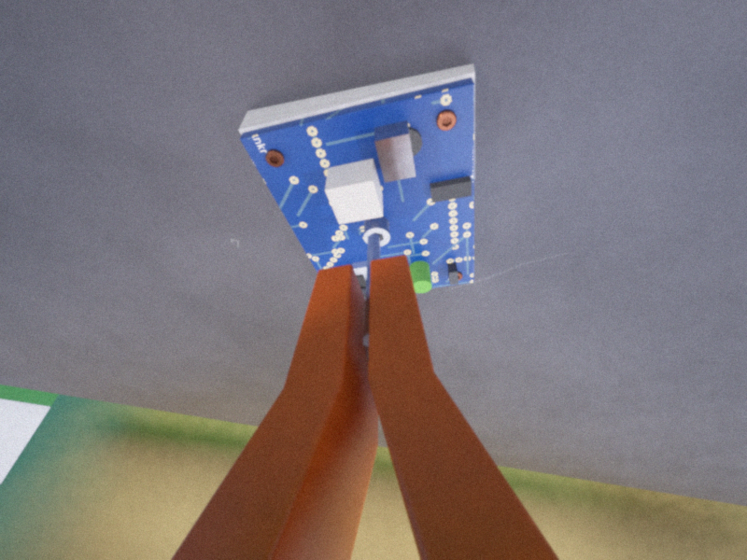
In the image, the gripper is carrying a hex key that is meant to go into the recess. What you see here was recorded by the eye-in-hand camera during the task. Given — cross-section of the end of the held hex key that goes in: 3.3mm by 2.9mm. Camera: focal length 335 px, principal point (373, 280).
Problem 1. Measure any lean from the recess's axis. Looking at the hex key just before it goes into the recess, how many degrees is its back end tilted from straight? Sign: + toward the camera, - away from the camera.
+9°
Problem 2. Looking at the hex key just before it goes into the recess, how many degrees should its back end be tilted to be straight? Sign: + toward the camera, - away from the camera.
-9°
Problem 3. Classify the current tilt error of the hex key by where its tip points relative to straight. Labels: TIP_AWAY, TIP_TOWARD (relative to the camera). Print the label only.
TIP_AWAY
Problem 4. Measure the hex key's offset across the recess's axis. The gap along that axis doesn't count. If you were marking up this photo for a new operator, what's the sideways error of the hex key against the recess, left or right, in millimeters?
Left, 0.7 mm
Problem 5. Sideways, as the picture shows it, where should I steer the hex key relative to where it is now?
Further right
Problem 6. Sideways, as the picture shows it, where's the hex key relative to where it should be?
Too far left
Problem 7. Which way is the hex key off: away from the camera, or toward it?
toward
